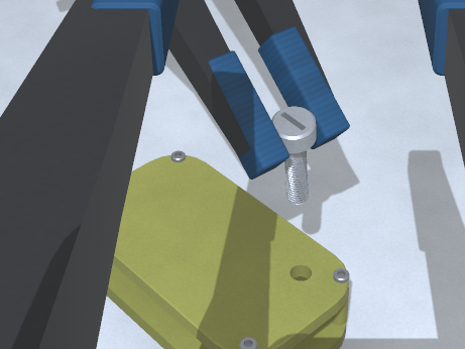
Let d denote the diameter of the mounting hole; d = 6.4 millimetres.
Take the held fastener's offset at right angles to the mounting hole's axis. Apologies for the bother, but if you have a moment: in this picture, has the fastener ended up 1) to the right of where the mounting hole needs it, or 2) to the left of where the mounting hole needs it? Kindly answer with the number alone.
2
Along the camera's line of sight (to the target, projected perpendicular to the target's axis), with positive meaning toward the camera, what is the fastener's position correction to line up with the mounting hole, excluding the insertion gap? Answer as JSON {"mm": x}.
{"mm": -6.0}
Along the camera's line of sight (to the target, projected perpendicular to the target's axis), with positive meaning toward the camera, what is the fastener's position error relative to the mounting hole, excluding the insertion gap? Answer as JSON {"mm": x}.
{"mm": 6.0}
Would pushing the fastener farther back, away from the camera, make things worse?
No
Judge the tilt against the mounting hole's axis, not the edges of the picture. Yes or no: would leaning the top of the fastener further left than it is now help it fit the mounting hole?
no
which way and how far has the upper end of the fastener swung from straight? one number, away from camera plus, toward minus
-10°
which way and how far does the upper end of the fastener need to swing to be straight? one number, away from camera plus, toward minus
+10°
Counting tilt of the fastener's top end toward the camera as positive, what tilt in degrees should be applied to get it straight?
-10°
